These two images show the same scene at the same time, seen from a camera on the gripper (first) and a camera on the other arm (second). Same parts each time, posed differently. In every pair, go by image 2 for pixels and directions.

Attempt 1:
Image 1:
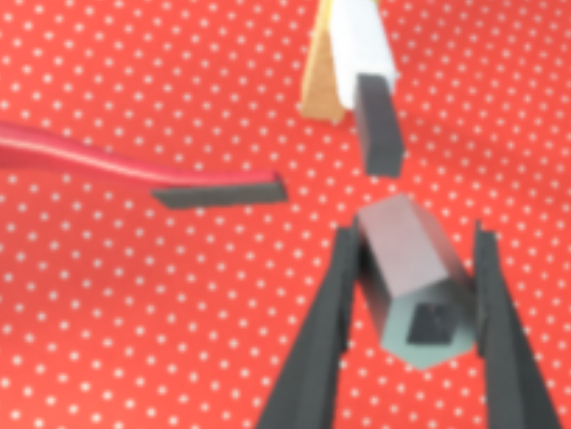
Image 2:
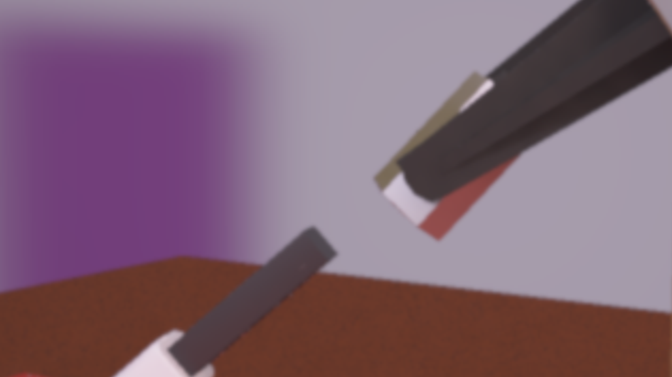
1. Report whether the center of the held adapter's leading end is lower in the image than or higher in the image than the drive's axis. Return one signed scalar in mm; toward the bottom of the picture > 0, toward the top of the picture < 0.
7.3

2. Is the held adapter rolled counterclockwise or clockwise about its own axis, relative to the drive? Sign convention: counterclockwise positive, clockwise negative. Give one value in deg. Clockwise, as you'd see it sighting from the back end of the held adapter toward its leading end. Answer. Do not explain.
-4
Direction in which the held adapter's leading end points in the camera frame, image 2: [-0.69, 0.73, 0.00]

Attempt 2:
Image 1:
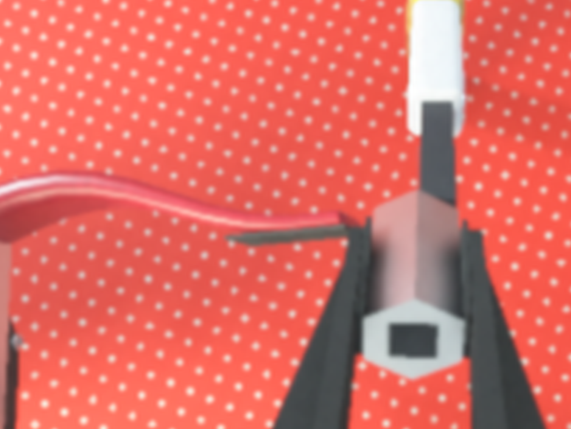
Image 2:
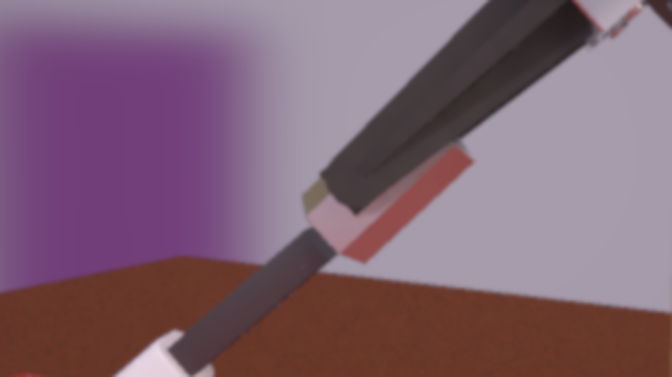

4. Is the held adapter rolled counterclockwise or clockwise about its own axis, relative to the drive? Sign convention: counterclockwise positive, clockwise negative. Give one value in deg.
0
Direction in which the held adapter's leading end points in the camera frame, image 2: [-0.73, 0.68, 0.09]

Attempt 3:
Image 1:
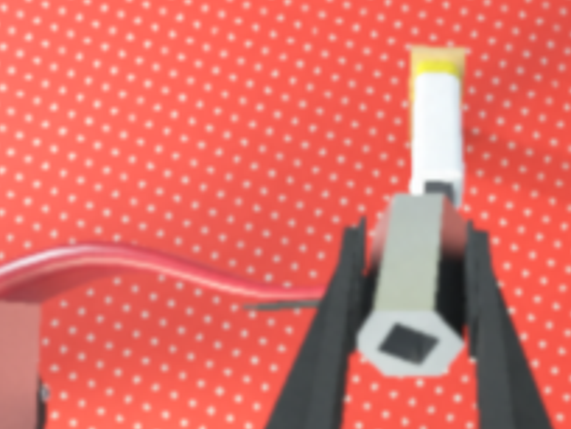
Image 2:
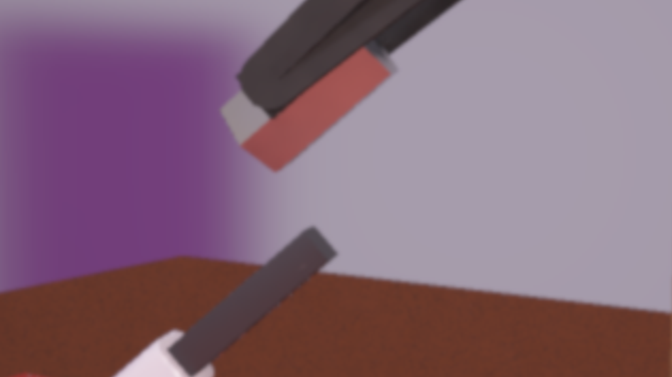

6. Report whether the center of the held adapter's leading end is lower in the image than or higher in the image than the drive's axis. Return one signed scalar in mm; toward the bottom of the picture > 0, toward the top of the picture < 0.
-29.1

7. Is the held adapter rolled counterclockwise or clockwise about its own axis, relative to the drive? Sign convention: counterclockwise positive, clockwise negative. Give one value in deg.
-24
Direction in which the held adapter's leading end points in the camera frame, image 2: [-0.76, 0.63, 0.16]

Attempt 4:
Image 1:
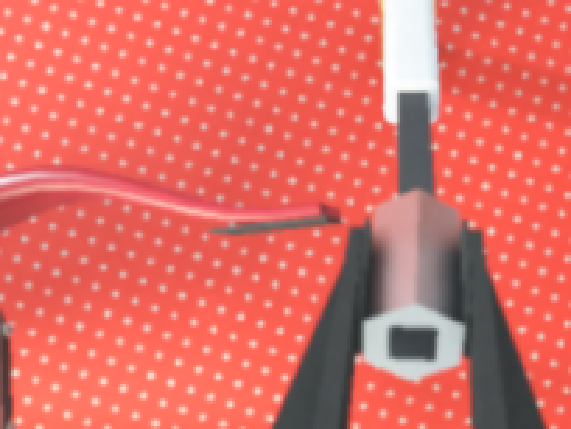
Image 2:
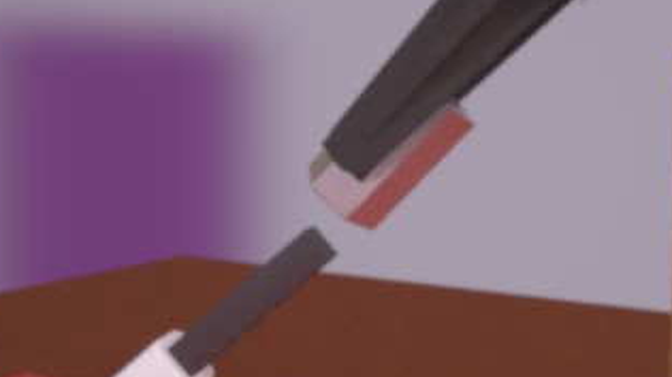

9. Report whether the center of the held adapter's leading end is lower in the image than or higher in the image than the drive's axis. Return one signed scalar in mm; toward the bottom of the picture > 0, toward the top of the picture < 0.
-5.1

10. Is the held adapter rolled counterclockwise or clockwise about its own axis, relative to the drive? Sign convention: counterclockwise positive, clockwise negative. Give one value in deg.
-2
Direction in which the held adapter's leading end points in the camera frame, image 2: [-0.69, 0.71, 0.14]
